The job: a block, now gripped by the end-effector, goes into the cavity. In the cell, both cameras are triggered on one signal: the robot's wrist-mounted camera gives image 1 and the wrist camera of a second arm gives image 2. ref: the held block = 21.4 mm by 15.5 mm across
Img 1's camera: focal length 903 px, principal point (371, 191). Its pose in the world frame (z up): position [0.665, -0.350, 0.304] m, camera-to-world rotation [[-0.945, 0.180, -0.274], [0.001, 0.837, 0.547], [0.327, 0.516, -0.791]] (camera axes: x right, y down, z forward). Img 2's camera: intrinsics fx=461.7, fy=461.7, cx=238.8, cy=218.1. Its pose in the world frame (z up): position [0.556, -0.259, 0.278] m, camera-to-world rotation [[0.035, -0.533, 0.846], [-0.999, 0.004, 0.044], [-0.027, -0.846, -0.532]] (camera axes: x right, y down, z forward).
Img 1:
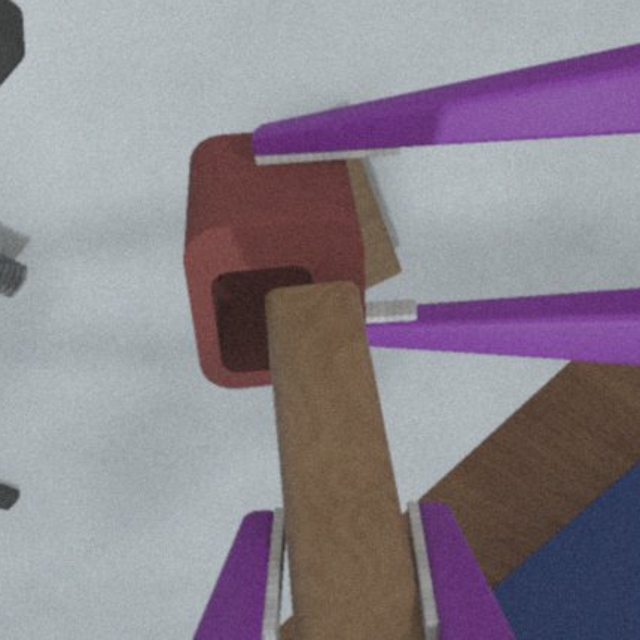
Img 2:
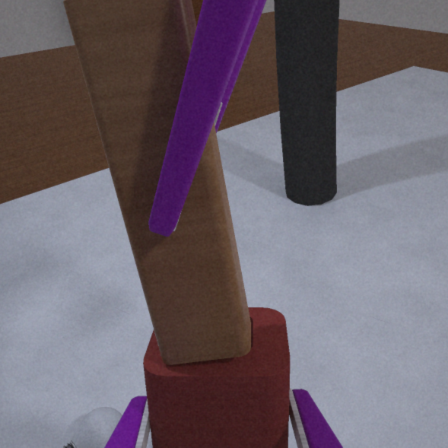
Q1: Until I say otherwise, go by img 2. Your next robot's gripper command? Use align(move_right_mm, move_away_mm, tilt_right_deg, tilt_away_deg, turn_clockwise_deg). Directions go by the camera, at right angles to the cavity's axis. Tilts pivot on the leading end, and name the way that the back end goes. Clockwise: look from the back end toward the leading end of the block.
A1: align(0.6, 8.0, 8, 0, 0)
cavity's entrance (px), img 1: (266, 321)
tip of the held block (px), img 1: (313, 326)
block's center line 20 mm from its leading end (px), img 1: (327, 426)
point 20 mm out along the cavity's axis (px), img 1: (270, 407)
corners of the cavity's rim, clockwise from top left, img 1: (208, 273), (311, 264), (318, 364), (223, 374)
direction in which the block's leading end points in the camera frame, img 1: [-0.15, -0.65, 0.74]
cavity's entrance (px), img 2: (210, 332)
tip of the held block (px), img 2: (208, 340)
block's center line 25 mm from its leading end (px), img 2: (187, 250)
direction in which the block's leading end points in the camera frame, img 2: [0.16, 0.92, 0.36]
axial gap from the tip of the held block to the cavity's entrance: 3.0 mm
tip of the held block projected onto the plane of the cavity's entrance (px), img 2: (208, 350)
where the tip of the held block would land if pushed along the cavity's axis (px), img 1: (312, 315)
